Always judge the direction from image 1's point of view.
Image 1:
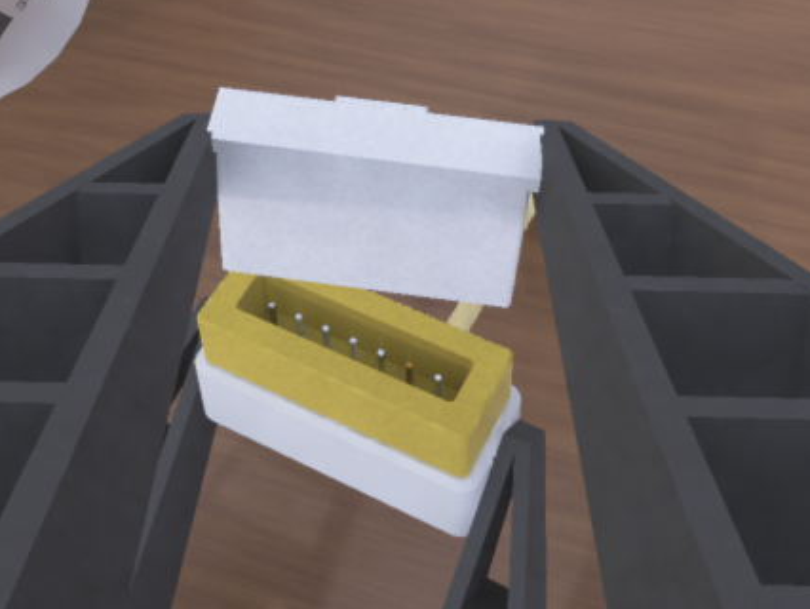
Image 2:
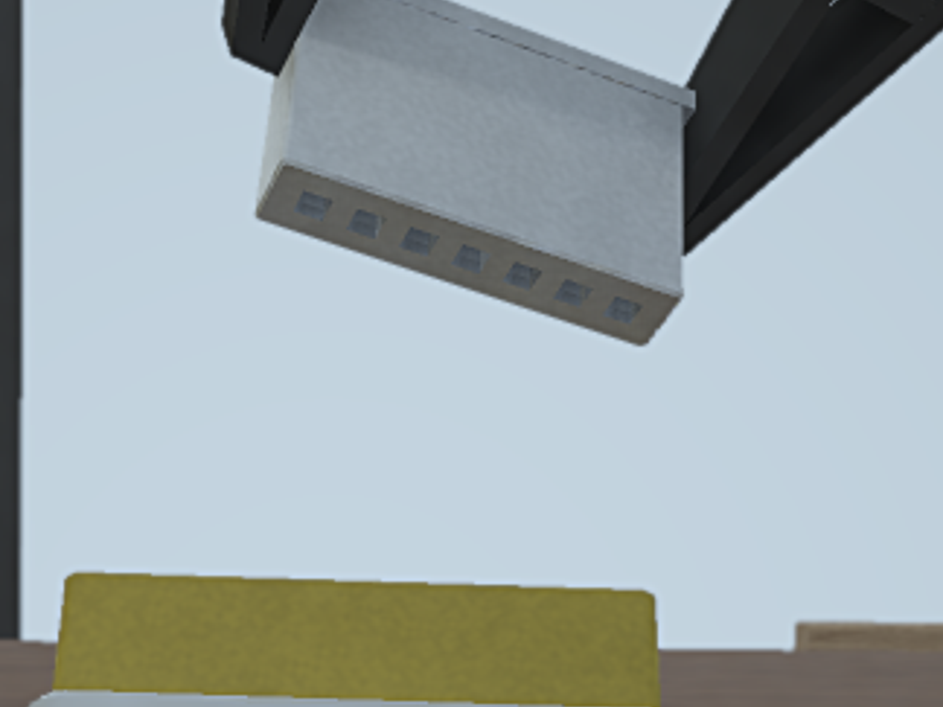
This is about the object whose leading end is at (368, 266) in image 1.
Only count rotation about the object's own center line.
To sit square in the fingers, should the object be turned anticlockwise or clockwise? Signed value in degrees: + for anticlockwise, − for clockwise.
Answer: 6.8
